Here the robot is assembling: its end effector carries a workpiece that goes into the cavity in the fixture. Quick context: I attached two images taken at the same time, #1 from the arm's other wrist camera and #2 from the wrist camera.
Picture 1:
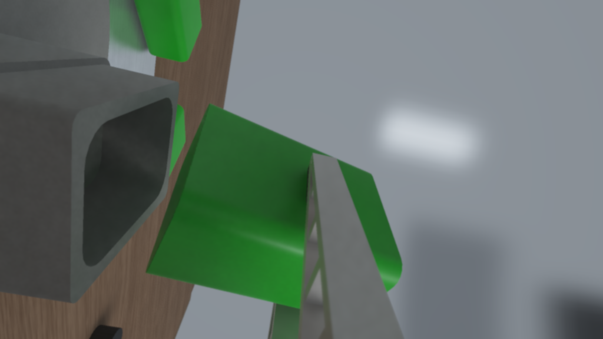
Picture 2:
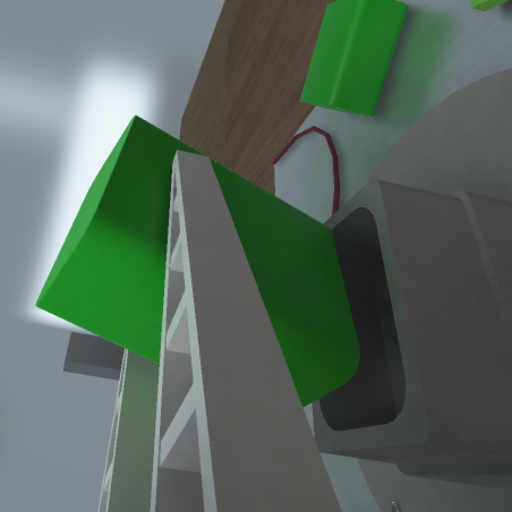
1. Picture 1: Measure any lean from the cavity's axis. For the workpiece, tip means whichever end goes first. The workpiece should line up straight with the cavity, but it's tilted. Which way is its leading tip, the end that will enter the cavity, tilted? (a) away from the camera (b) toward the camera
b
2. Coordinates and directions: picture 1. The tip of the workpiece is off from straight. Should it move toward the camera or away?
away
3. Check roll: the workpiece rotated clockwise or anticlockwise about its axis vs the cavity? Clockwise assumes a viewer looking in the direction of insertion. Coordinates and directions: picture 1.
Anticlockwise
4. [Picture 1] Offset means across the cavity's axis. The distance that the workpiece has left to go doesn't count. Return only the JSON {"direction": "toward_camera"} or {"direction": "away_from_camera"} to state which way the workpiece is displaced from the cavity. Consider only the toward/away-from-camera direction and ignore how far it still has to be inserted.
{"direction": "toward_camera"}
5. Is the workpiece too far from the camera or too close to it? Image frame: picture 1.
Too close to the camera, by 1.7 mm.
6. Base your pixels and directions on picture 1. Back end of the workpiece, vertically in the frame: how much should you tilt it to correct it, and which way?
8°, up
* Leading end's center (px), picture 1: (180, 179)
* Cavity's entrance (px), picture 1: (137, 169)
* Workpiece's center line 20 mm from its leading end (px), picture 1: (251, 203)
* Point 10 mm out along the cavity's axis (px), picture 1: (176, 177)
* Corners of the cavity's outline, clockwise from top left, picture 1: (85, 129), (174, 94), (164, 189), (81, 282)
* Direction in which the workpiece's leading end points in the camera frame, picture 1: [-0.87, -0.35, -0.36]
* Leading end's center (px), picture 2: (301, 313)
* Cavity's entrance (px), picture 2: (346, 314)
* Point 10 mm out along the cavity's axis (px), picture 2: (308, 306)
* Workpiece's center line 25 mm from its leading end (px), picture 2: (214, 266)
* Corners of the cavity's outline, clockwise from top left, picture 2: (306, 251), (370, 195), (413, 419), (322, 434)
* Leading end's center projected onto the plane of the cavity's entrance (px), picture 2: (346, 321)
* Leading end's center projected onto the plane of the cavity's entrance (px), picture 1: (134, 170)
